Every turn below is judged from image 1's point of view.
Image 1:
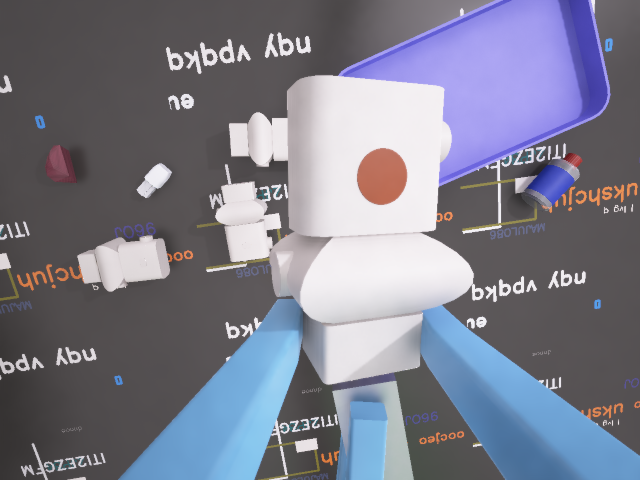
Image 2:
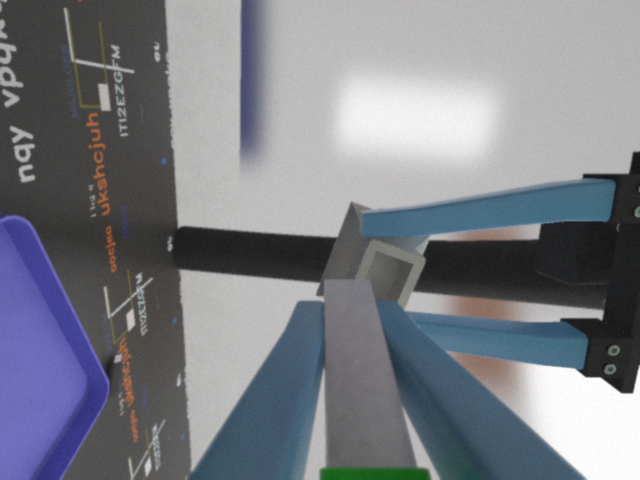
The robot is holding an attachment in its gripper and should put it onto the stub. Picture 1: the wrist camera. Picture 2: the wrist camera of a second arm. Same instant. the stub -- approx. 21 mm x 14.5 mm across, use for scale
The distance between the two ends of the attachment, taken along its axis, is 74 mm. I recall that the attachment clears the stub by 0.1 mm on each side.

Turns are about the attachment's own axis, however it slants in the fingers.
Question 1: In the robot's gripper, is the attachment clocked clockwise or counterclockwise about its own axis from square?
Counterclockwise
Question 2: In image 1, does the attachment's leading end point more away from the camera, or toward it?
Away
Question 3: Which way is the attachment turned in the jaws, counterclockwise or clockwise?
Counterclockwise
